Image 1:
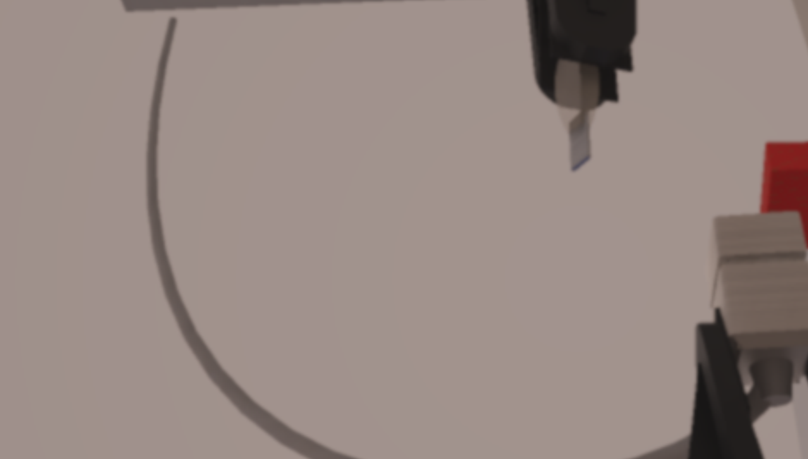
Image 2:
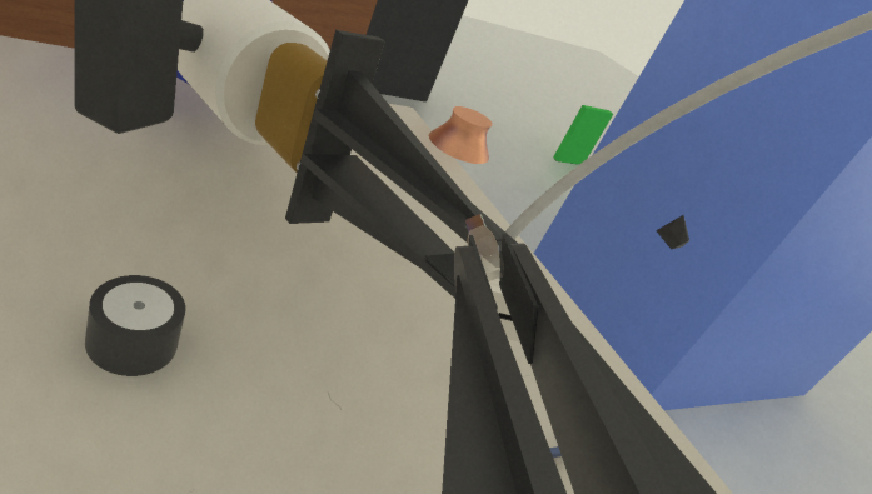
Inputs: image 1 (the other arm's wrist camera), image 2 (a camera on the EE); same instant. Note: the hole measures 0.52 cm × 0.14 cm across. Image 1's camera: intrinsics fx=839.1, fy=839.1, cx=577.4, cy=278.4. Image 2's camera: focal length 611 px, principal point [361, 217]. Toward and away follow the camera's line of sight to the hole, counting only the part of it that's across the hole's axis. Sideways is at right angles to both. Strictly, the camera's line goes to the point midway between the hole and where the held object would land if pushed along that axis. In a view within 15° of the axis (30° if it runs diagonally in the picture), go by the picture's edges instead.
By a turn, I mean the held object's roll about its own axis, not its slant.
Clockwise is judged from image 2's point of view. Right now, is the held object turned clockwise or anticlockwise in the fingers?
anticlockwise
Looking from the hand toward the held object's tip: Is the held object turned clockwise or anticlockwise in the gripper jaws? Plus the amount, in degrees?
anticlockwise, 22°
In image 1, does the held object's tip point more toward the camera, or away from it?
toward
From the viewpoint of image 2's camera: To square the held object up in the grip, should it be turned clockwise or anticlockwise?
clockwise
